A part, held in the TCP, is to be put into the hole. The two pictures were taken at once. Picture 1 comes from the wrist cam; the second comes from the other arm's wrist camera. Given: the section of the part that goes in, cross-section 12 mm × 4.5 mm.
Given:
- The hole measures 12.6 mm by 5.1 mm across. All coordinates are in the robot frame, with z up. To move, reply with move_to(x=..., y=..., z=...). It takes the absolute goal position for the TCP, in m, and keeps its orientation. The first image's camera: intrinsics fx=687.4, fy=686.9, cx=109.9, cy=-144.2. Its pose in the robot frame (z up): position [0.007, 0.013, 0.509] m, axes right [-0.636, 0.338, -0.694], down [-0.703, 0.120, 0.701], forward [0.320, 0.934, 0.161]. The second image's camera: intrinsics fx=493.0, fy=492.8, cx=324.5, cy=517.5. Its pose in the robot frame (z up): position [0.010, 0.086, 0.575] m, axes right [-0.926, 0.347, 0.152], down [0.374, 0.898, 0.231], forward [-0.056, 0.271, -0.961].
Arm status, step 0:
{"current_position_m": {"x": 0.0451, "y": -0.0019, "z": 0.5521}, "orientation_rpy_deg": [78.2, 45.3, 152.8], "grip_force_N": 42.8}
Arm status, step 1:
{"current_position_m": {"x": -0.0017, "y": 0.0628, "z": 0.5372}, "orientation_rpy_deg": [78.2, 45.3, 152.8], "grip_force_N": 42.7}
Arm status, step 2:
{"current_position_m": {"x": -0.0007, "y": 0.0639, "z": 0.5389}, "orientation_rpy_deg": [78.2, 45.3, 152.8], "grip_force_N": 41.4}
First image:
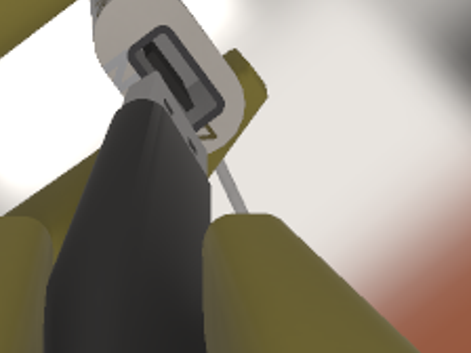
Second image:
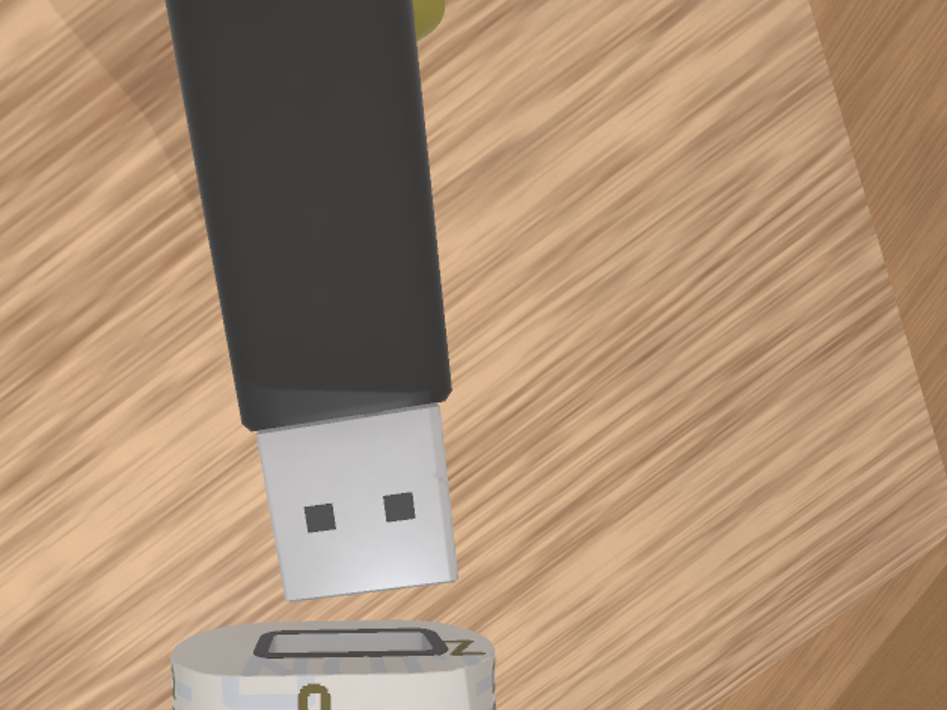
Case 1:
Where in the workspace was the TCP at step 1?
{"x": -0.0017, "y": 0.0628, "z": 0.5372}
